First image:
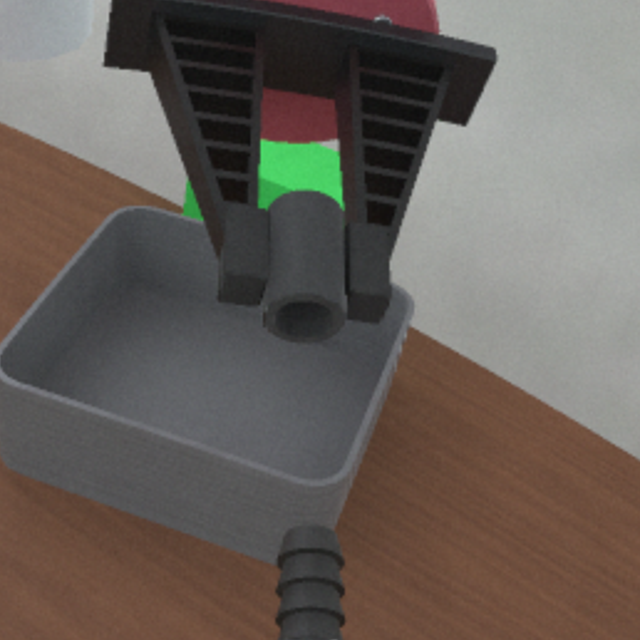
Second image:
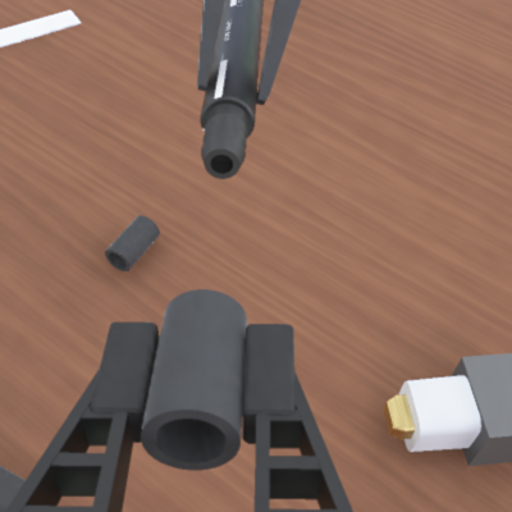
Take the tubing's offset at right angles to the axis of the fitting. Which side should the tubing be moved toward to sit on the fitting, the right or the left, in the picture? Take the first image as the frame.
right
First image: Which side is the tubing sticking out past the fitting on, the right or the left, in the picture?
left
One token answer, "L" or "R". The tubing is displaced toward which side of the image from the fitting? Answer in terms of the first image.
L
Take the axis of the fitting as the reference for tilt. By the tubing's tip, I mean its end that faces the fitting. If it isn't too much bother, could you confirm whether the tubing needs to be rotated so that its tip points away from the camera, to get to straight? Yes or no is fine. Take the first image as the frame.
No
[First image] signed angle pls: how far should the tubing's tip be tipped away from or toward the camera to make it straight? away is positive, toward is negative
-1.8°
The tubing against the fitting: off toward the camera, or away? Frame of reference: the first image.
away
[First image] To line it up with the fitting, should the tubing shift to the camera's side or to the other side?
the camera's side
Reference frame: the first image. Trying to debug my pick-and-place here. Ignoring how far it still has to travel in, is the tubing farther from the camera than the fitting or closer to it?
Farther
